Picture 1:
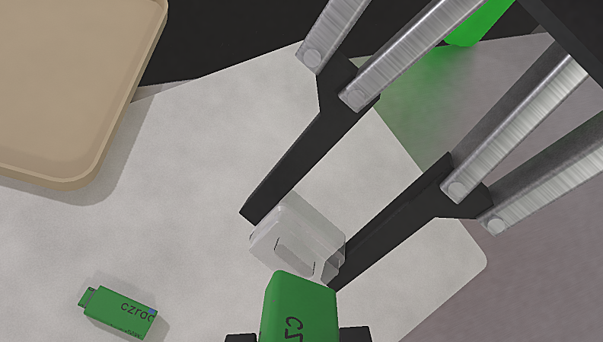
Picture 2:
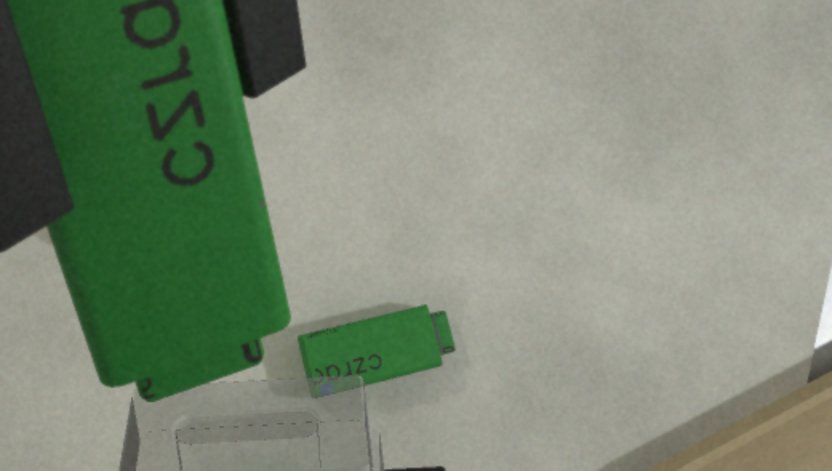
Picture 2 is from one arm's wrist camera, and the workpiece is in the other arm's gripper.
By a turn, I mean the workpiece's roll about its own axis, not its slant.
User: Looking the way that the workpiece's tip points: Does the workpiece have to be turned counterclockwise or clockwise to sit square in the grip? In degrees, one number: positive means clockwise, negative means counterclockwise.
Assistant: -28

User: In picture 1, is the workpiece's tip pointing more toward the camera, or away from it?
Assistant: Away
